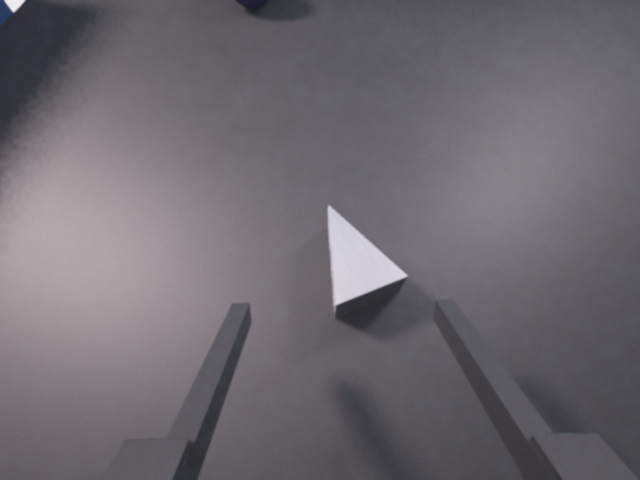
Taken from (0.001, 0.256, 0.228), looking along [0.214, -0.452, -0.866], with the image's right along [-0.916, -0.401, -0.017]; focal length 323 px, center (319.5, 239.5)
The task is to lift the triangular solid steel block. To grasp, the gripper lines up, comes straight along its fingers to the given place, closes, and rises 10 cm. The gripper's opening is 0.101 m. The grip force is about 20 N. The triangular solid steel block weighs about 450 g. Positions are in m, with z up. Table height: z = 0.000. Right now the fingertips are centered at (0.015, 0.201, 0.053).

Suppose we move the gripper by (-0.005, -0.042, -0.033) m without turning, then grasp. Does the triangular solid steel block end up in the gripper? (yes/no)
yes

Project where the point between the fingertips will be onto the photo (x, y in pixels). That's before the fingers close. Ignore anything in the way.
(368, 273)

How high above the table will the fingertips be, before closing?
0.020 m
